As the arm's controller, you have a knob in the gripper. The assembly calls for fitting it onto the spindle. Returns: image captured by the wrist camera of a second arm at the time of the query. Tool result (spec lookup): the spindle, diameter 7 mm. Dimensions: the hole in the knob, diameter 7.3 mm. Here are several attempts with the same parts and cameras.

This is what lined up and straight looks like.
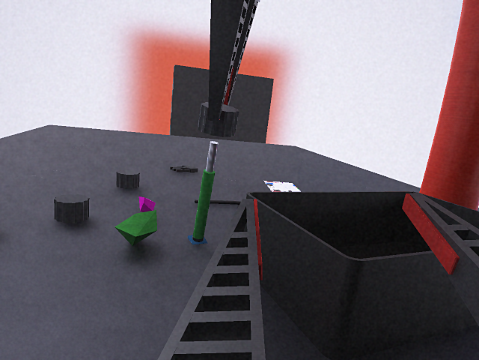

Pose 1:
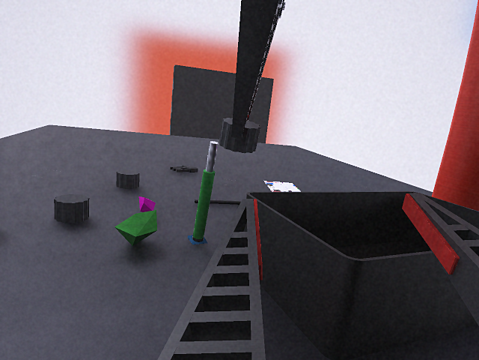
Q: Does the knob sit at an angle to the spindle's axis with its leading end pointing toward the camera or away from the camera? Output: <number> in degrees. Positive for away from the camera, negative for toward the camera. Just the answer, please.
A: 0
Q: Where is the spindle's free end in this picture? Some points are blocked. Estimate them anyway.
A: [214, 142]
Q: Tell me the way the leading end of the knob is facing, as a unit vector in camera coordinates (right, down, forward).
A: [-0.19, 0.91, 0.38]

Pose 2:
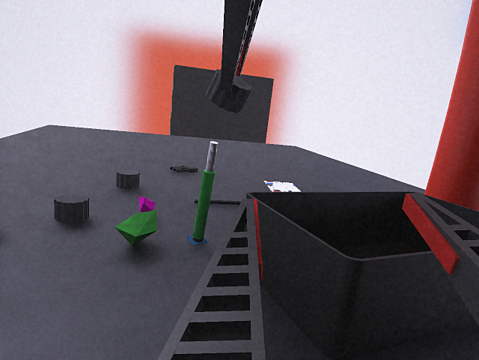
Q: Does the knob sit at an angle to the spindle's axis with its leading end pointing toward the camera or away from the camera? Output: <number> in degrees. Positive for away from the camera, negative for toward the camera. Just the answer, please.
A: 9
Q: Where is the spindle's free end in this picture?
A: [214, 142]
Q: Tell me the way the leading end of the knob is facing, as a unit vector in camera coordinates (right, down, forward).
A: [-0.45, 0.75, 0.48]

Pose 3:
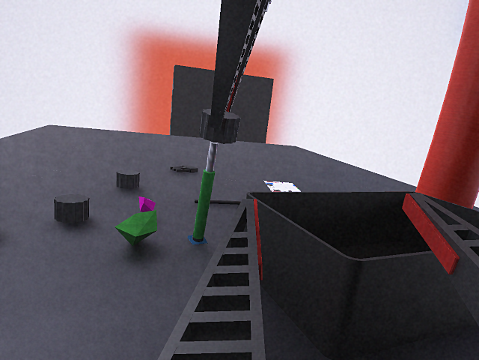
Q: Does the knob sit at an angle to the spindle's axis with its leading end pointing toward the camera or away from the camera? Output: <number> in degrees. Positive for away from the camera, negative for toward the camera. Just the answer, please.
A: 0
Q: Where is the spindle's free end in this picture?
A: [214, 142]
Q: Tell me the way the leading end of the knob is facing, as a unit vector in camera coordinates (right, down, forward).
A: [-0.19, 0.91, 0.38]

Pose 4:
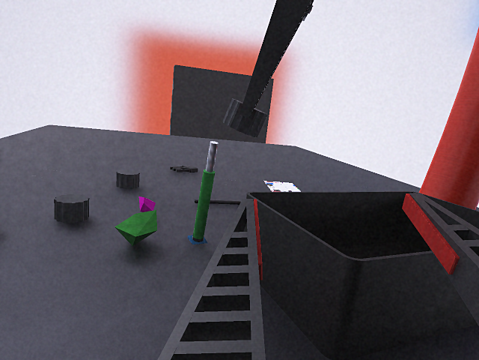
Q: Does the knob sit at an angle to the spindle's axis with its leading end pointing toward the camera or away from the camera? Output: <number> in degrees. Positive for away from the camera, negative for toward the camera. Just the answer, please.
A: -6
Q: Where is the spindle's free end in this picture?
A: [214, 142]
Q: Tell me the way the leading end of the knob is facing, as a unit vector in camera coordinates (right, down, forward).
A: [-0.40, 0.88, 0.26]

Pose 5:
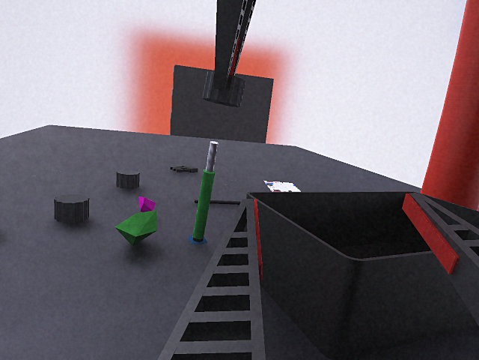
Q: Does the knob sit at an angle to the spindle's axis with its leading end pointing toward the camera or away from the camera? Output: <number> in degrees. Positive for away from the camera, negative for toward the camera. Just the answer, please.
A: -14
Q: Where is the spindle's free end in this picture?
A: [214, 142]
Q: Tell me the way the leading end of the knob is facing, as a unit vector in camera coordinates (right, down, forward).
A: [-0.21, 0.97, 0.13]
